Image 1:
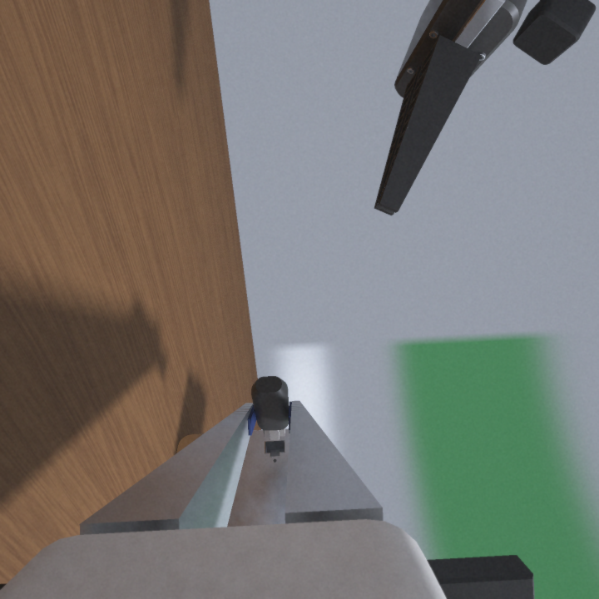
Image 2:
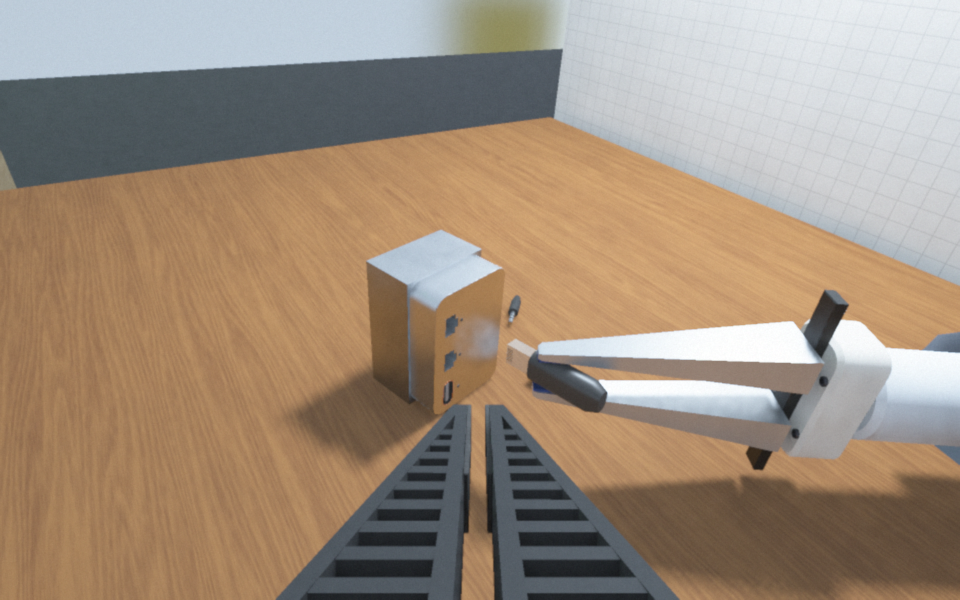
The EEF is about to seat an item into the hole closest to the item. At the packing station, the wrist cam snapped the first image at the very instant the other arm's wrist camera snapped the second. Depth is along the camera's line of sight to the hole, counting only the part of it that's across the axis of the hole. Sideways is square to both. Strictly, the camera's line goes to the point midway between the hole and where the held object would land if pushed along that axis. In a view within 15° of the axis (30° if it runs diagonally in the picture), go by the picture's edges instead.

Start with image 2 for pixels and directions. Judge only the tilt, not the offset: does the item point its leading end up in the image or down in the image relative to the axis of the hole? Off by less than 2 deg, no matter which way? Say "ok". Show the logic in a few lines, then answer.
Leading end at [510, 350]
50 mm back along its center line: [593, 397]
If it were straight, that would be at [593, 398]
The difference has a component of 1.5 px up in the image
At about 2.14 px/mm, that's 1.5 / 2.14 = 0.7 mm
Its tail end leans asin(0.7 / 50) = 1° that way, so its leading end points down in the image
Answer: ok
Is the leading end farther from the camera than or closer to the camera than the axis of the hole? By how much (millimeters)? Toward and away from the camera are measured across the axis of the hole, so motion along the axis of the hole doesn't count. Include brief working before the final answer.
Image 2: leading end at [510, 350], hole at [450, 326]
Image 1: leading end at [274, 430], hole at [274, 446]
Let g be the gap along the axis, d the offset away from image 2's camera, and s the offset downward in image 2
s ≈ -5.0 mm
In image 2 it looks 32.9 mm out along the axis: 0.83 g + 0.55 d + 0.01 s = 32.9
In image 1 it looks 1.6 mm across the axis (right is positive): -0.81 d - 0.58 s = 1.6
Solving: g = 38.6 mm, d = 1.6 mm
Answer: Farther, 1.6 mm
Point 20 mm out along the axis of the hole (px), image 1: [272, 435]
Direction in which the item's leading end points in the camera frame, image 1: [0.00, 0.65, 0.76]
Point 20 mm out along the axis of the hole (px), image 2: [477, 342]
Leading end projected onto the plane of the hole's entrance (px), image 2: [456, 319]
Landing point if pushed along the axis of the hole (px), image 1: [278, 454]
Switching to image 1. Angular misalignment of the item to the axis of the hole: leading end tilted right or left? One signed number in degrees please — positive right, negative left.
-1
